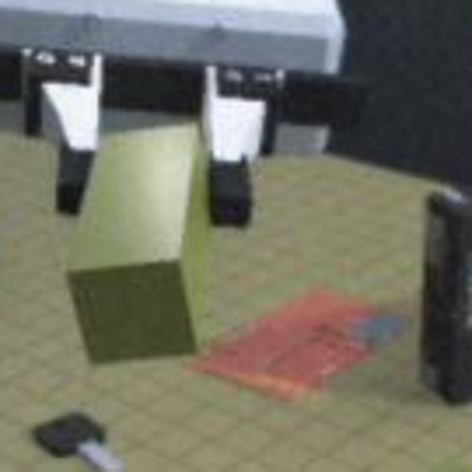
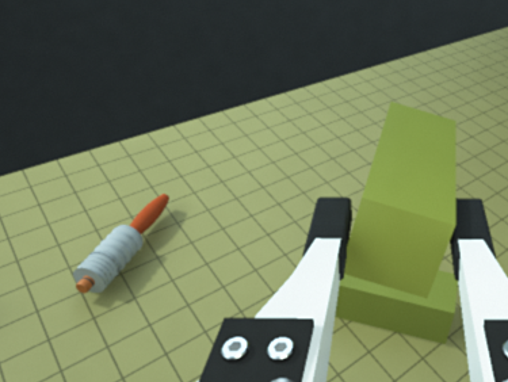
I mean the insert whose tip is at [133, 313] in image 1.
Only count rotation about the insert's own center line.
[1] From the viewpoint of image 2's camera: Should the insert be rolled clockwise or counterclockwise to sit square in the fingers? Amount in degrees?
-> Counterclockwise, 15°
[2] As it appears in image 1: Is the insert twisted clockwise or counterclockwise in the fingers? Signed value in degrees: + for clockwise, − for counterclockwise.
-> -15
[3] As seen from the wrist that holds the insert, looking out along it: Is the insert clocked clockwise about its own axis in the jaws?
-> Yes
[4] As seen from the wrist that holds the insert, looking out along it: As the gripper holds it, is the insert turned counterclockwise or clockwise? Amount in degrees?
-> Clockwise, 15°
